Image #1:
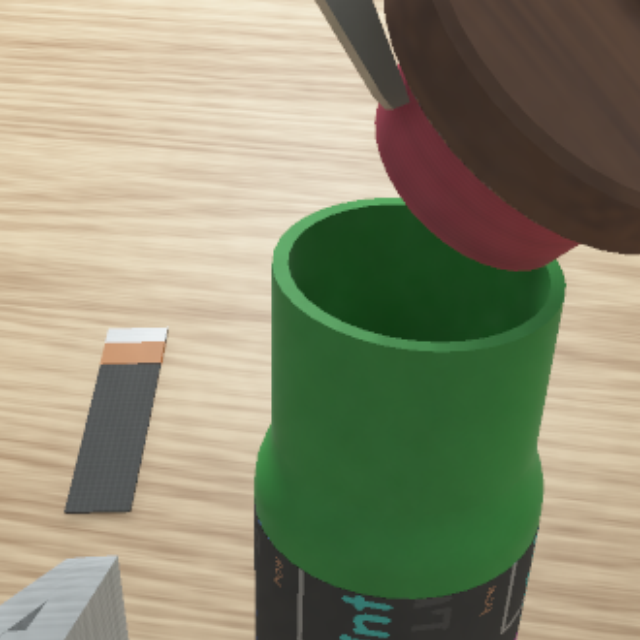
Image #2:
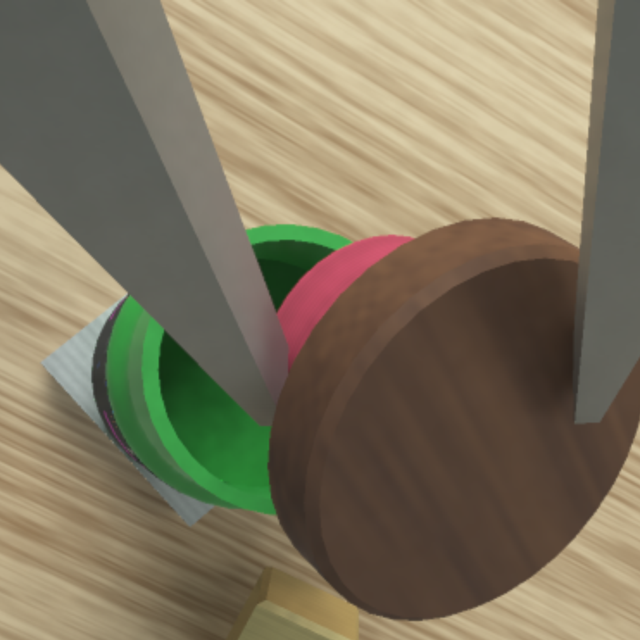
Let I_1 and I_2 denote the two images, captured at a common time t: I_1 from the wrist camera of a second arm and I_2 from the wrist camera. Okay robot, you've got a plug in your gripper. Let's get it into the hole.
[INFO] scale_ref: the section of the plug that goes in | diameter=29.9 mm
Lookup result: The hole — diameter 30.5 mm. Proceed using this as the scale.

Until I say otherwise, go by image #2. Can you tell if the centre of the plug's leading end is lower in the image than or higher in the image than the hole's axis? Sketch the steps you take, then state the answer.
Leading end at [369, 350], hole at [292, 371]
Gap along the axis ≈ 11.0 mm
Pushed straight in, it lands at [347, 352]
Its miss has a component of 19.2 px toward the top of the picture
Scale that way ≈ 8.52 px/mm
Offset = 19.2 / 8.52 = 2.3 mm
Final answer: Higher
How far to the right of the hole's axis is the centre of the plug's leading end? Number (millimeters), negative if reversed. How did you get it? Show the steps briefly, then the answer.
Leading end at [369, 350], hole at [292, 371]
Gap along the axis ≈ 11.0 mm
Pushed straight in, it lands at [347, 352]
Its miss has a component of 54.5 px to the right
Scale that way ≈ 8.39 px/mm
Offset = 54.5 / 8.39 = 6.5 mm
Final answer: 6.5
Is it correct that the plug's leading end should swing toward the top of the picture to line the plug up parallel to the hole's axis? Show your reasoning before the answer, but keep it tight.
Leading end at [369, 350]
20 mm back along its center line: [475, 433]
If it were straight, that would be at [421, 344]
The difference has a component of 88.8 px toward the bottom of the picture
At about 10.23 px/mm, that's 88.8 / 10.23 = 8.7 mm
Its rear end leans asin(8.7 / 20) = 26° that way, so its leading end points toward the top of the picture
Final answer: No
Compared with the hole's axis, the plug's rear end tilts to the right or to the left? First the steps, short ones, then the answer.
Leading end at [369, 350]
20 mm back along its center line: [475, 433]
If it were straight, that would be at [421, 344]
The difference has a component of 63.9 px to the right
At about 9.73 px/mm, that's 63.9 / 9.73 = 6.6 mm
Its rear end leans asin(6.6 / 20) = 19° that way, so its leading end points to the left
Final answer: Right
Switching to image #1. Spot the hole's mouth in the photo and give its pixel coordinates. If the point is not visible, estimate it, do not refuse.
[421, 267]
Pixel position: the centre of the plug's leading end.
[478, 169]
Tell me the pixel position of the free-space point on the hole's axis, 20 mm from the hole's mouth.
[437, 102]
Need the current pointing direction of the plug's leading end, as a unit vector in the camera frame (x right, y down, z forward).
[-0.57, 0.40, 0.72]
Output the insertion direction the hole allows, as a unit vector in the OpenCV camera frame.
[-0.14, 0.76, 0.63]
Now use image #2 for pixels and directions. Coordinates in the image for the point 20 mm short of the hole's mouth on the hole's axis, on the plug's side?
[329, 369]
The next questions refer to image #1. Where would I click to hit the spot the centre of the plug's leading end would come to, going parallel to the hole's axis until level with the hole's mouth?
[468, 254]
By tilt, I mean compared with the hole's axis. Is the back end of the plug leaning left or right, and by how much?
Right, 27°
